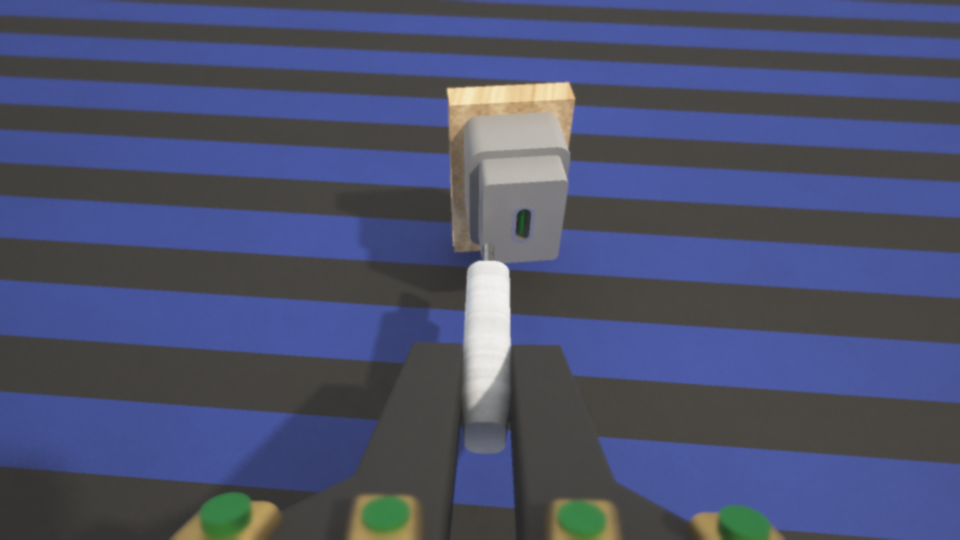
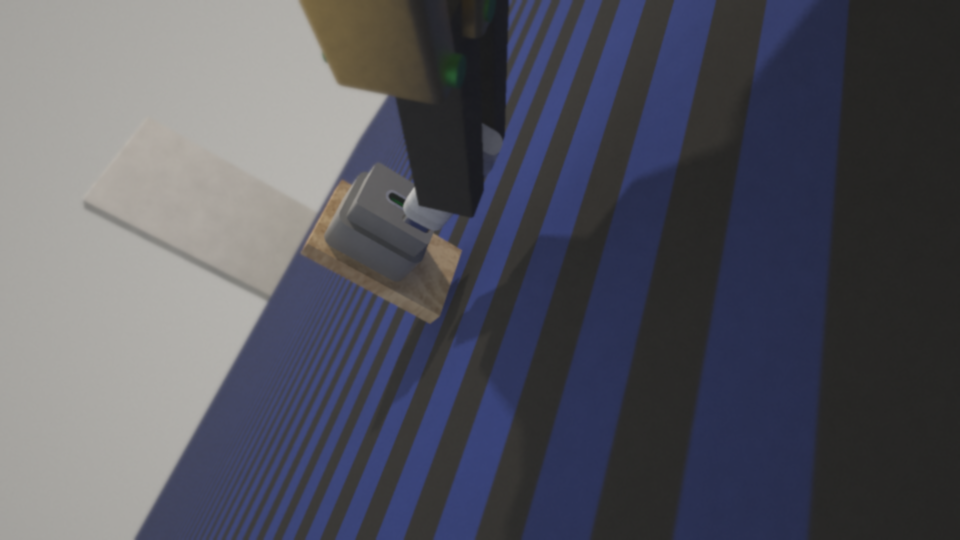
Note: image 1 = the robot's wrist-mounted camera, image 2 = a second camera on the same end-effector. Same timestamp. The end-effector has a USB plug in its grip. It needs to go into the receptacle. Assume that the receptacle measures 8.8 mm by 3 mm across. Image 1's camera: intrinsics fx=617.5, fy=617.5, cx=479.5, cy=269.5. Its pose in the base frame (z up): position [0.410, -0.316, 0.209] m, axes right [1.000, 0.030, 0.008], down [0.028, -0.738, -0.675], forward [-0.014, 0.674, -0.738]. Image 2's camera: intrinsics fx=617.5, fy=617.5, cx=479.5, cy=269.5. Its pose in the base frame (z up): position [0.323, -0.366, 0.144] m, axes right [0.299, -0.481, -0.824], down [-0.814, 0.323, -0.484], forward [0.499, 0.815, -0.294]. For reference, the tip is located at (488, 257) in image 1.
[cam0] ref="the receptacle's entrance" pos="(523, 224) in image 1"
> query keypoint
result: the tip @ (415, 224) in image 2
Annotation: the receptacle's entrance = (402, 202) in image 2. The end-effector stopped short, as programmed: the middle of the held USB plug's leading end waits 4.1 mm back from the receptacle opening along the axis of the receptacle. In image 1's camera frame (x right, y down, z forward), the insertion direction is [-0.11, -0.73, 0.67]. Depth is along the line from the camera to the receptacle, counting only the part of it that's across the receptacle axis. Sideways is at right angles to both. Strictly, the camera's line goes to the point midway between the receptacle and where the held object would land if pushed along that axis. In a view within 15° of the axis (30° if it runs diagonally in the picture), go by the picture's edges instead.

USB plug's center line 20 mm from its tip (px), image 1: (487, 329)
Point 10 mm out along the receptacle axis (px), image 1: (530, 259)
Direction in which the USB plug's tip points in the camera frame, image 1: [0.02, -0.68, 0.73]
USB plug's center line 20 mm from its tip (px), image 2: (442, 188)
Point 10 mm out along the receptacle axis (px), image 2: (418, 183)
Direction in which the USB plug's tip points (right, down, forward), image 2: [-0.41, 0.37, 0.83]
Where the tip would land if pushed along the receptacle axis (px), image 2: (409, 231)
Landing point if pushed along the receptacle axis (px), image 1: (486, 243)

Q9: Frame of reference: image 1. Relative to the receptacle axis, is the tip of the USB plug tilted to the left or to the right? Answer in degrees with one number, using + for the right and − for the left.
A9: 7

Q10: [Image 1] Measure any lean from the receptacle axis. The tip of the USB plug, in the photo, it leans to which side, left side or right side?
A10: right

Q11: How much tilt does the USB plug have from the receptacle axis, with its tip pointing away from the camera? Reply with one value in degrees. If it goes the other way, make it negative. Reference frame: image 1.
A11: 6

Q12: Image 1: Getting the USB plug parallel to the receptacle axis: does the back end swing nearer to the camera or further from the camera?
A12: Further

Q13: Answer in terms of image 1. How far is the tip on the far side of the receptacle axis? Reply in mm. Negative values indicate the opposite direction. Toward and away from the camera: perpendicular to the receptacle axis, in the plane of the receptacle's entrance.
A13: 3.5

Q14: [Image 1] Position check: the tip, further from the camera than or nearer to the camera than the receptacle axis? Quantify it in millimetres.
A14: Further, 3.5 mm

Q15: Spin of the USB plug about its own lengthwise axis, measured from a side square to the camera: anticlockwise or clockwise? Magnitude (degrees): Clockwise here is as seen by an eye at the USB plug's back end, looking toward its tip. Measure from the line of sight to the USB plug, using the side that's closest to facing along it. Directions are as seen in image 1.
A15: 0 deg

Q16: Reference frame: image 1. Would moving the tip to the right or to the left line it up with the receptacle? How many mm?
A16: Right, 8.4 mm

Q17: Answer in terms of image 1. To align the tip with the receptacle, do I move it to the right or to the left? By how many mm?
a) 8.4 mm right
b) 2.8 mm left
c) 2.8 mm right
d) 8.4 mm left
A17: a
